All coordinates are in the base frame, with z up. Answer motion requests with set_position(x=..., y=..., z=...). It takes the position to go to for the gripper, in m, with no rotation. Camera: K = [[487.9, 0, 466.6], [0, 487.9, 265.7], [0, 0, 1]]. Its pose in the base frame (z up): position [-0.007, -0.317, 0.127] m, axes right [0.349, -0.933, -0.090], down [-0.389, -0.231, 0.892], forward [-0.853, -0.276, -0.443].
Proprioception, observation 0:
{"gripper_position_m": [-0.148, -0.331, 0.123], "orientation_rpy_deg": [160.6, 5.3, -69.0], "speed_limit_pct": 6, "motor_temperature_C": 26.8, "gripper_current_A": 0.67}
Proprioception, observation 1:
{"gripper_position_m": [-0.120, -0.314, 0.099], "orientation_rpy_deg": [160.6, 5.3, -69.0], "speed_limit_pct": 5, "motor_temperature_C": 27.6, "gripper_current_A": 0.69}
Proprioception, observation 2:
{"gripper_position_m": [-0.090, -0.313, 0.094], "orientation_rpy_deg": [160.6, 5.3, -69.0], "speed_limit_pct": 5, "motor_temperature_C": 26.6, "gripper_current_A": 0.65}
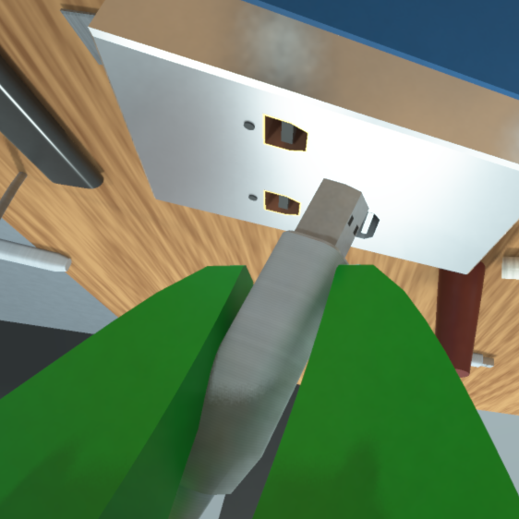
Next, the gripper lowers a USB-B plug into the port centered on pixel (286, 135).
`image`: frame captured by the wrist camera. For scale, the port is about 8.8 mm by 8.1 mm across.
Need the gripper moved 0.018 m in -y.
set_position(x=-0.090, y=-0.331, z=0.094)
